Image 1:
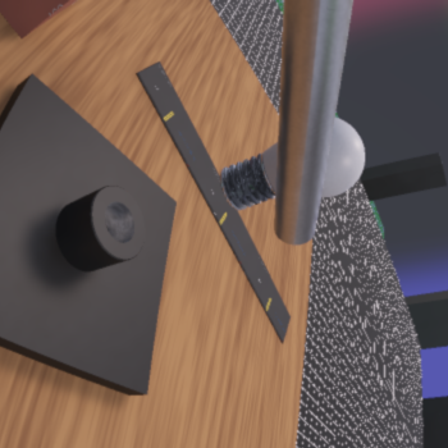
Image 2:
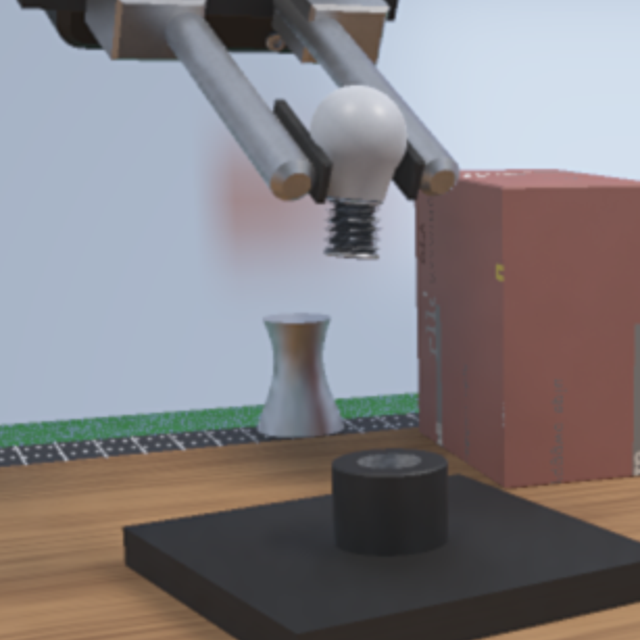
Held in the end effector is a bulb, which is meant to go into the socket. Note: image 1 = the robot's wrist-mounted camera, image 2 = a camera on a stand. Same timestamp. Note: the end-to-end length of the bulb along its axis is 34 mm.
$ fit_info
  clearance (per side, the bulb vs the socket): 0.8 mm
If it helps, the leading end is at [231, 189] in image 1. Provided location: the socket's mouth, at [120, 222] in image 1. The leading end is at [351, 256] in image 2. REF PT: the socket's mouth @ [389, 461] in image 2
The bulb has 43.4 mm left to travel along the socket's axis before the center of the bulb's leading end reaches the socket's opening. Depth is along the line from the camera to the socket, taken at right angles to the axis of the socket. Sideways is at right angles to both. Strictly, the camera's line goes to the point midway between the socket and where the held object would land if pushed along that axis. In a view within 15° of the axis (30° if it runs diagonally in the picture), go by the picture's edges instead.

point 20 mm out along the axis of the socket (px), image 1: [169, 204]
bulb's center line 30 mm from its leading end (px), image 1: [344, 149]
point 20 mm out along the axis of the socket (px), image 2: [387, 368]
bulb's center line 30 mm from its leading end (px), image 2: [360, 108]
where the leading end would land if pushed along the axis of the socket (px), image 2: [357, 461]
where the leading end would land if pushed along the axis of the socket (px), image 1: [108, 231]

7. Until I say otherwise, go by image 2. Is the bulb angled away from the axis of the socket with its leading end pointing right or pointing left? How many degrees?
left, 5.0°

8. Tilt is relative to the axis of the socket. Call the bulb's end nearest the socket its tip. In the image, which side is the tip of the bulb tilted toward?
Left

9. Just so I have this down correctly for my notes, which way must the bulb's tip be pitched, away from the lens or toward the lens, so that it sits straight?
Away

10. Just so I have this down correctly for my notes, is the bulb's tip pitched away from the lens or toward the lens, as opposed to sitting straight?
Toward

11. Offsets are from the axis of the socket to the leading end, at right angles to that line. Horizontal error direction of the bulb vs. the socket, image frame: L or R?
L

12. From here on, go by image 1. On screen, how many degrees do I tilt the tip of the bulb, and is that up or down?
3.7°, up

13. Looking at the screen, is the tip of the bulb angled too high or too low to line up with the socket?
Too low

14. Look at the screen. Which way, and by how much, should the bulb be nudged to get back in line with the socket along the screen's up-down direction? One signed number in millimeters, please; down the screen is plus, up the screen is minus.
-1.5 mm
